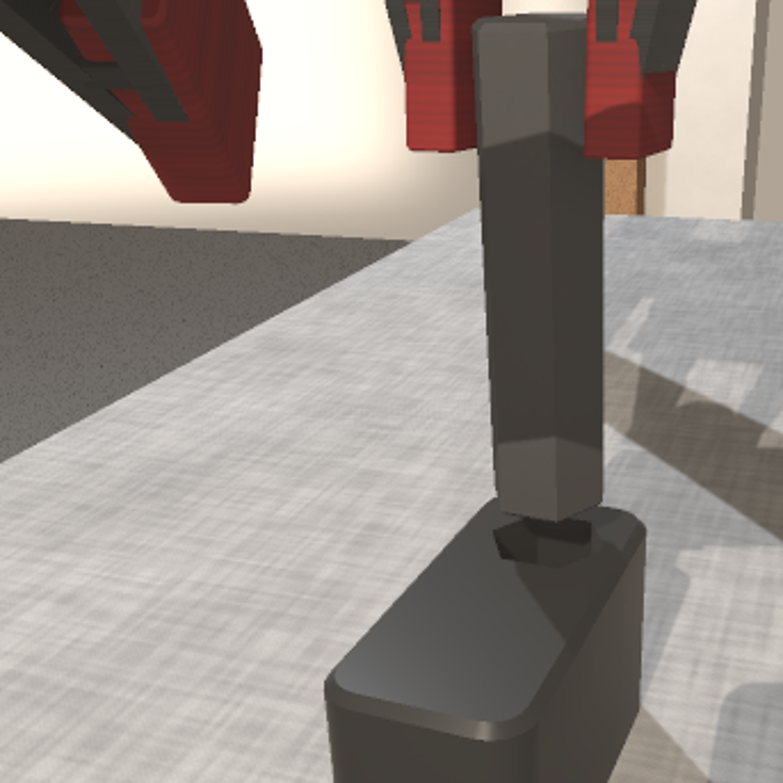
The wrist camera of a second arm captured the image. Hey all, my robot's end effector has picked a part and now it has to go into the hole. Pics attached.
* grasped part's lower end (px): (547, 498)
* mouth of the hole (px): (547, 539)
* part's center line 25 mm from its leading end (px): (544, 379)
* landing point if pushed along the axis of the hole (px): (547, 539)
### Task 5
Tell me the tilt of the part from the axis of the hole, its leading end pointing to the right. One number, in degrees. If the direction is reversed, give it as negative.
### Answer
+1
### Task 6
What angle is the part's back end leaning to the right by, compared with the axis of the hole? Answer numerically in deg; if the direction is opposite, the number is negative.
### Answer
-1
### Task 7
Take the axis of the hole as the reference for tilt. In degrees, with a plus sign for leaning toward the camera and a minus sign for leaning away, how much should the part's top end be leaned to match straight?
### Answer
-3°
